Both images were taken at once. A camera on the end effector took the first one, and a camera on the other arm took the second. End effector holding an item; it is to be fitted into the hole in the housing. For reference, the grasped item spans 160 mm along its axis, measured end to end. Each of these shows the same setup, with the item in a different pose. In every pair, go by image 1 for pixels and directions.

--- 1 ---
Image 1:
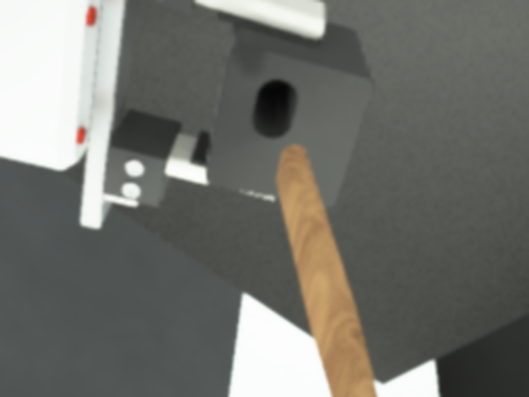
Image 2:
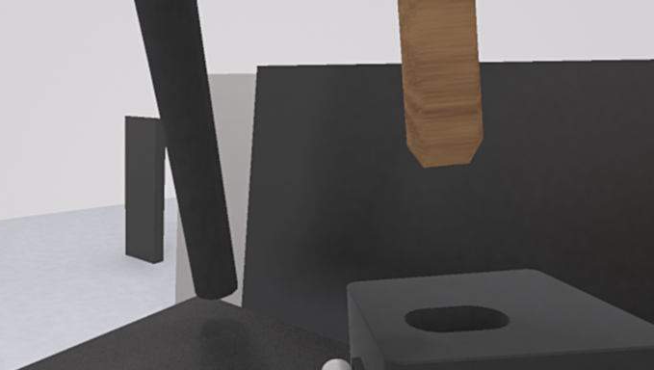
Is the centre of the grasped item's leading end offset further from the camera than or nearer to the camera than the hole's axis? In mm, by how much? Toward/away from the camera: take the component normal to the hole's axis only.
further, 0.6 mm
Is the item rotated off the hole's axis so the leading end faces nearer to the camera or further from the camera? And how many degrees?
nearer, 1°
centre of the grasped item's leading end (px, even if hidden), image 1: [288, 159]

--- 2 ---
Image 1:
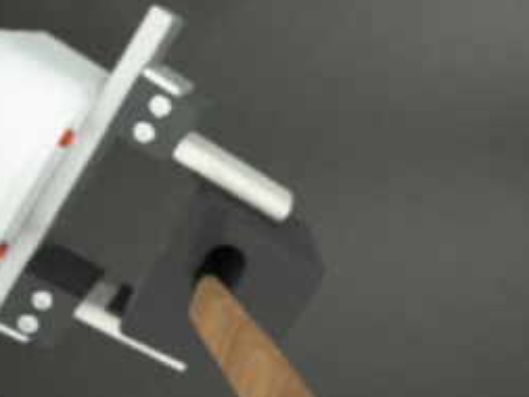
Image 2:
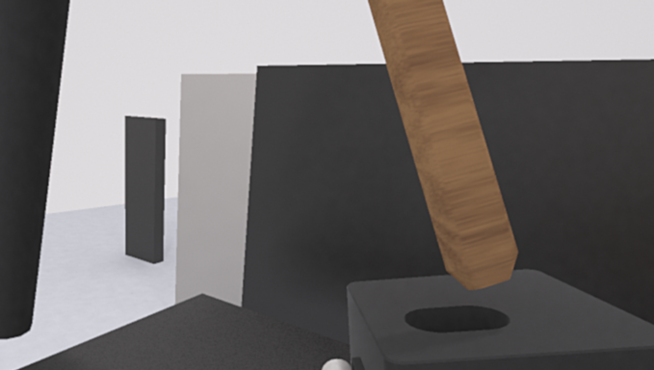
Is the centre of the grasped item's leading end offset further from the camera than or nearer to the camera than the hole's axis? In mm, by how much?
further, 3.9 mm
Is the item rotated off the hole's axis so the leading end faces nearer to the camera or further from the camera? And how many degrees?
further, 6°
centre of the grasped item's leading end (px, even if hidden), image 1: [201, 295]

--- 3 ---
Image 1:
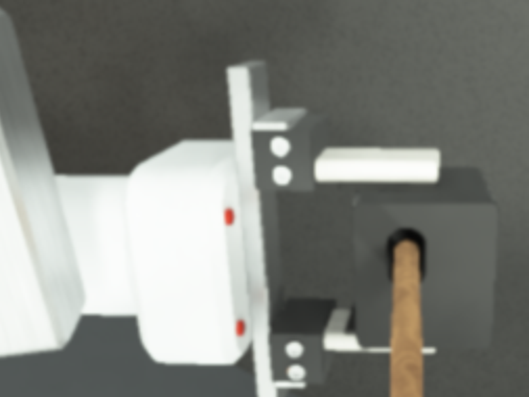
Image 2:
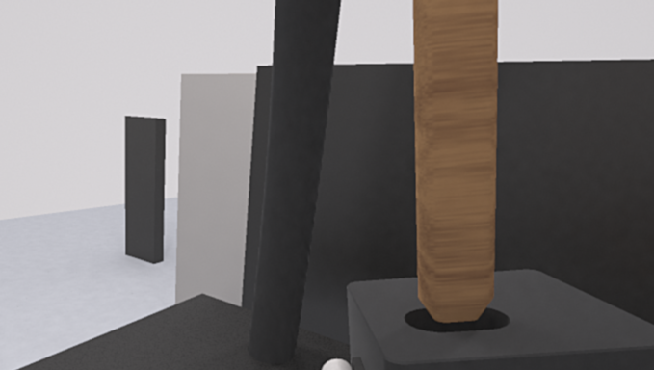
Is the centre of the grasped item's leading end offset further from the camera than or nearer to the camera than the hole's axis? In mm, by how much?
0.0 mm
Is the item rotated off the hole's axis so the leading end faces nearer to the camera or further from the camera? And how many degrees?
0°
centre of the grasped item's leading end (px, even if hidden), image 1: [406, 258]
